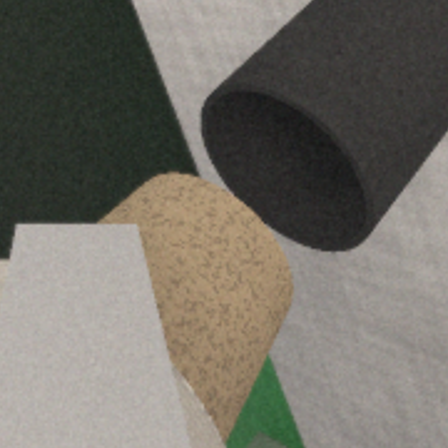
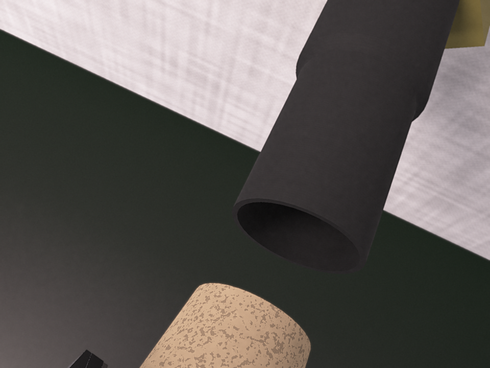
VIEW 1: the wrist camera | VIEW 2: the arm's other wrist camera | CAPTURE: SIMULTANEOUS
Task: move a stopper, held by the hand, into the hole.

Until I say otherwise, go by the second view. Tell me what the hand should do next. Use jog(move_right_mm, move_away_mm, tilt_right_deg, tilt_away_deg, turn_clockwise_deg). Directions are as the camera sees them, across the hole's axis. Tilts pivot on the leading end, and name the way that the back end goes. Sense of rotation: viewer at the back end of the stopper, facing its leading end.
jog(2.2, 3.6, 3, 9, 0)
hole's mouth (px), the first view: (280, 168)
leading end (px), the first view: (208, 251)
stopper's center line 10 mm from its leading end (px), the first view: (173, 296)
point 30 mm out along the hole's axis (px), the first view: (169, 289)
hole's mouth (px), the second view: (296, 238)
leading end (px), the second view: (250, 322)
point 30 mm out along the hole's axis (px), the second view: (246, 360)
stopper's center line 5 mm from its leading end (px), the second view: (240, 343)
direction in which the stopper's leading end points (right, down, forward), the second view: [0.44, -0.70, 0.57]
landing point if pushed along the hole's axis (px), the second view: (289, 229)
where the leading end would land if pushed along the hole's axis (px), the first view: (292, 159)
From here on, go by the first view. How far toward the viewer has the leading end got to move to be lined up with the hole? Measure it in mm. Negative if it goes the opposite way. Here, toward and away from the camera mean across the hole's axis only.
-4.2
